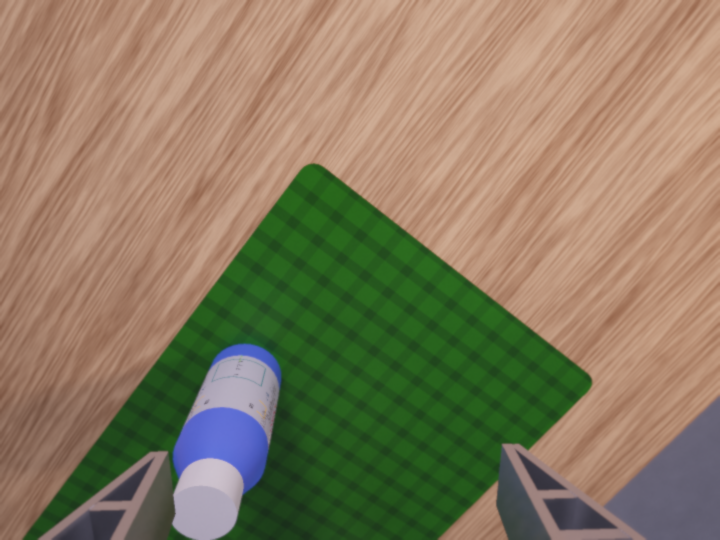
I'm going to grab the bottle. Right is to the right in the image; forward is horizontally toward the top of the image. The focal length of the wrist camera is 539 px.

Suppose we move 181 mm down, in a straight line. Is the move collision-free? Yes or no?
Yes

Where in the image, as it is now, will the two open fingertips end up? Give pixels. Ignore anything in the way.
(269, 248) and (401, 247)

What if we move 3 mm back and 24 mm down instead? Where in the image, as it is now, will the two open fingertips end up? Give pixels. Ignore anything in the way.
(200, 426) and (471, 421)

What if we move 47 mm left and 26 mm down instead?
(14, 418) and (291, 413)

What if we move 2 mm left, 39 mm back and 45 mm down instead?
(219, 487) and (441, 481)

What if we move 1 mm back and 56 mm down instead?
(223, 360) and (447, 357)

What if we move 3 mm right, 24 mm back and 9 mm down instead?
(204, 538) and (492, 530)
